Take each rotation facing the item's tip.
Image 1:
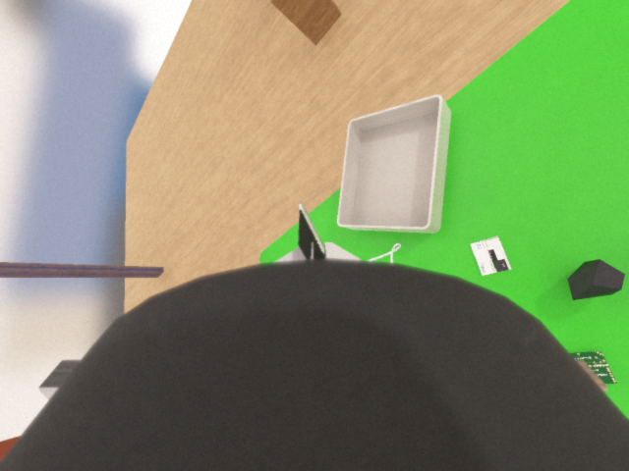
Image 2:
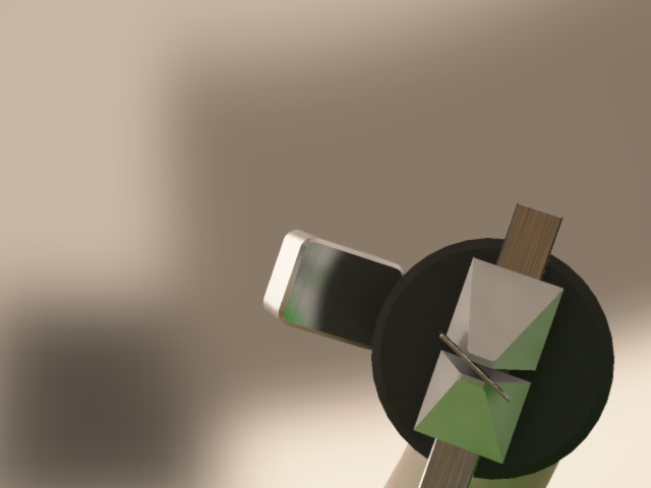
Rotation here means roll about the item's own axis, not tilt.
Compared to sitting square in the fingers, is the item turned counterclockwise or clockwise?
clockwise
